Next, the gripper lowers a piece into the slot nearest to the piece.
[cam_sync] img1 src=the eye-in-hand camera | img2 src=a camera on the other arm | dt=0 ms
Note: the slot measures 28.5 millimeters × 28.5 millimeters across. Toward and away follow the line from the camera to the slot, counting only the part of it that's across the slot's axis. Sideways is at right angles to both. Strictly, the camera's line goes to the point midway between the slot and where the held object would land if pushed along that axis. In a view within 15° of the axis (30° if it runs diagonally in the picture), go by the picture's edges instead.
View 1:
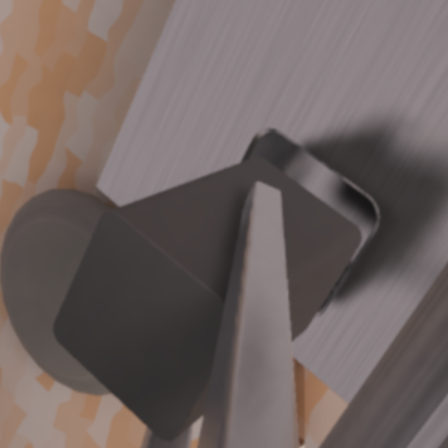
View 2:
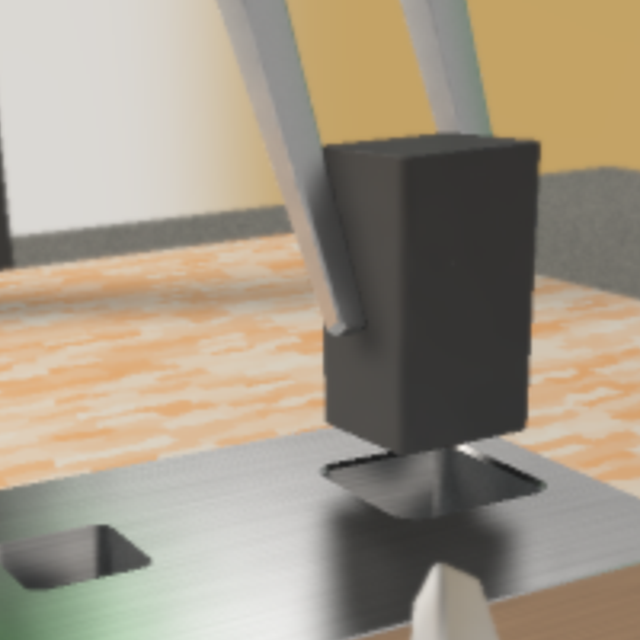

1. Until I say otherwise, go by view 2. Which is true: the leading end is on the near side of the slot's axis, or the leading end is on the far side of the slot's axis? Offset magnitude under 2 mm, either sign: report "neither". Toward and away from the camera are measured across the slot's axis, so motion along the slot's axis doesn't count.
far side

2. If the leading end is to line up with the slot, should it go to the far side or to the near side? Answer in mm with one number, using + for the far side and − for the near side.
-2.4

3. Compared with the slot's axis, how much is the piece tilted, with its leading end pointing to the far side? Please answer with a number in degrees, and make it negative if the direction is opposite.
-1

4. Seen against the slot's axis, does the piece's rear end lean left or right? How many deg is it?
left, 2 degrees

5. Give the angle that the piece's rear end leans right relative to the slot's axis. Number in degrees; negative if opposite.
-2

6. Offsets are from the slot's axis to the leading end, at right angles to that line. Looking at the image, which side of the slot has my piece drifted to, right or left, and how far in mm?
Left, 1.5 mm

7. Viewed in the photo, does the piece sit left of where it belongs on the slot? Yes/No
Yes
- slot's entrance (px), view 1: (288, 224)
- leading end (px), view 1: (278, 245)
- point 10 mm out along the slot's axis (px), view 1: (262, 237)
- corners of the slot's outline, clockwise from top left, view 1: (264, 124), (383, 211), (312, 324), (206, 236)
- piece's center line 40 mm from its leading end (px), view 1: (152, 318)
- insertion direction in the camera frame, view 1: [0.56, -0.16, 0.81]
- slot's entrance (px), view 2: (430, 477)
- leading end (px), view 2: (423, 425)
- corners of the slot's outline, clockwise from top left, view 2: (314, 468), (450, 441), (552, 487), (408, 520)
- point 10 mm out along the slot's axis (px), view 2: (433, 419)
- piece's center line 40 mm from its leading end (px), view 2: (427, 168)
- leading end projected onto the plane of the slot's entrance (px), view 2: (421, 472)
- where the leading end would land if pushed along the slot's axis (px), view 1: (299, 234)

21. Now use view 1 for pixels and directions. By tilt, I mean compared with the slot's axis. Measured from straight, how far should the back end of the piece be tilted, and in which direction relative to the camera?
2°, away from the camera

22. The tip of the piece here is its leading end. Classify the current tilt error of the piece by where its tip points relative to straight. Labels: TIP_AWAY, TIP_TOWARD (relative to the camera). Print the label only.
TIP_AWAY

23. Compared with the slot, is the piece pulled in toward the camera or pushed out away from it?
Pulled in

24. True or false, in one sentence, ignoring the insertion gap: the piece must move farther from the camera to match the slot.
True, it must move farther from the camera.
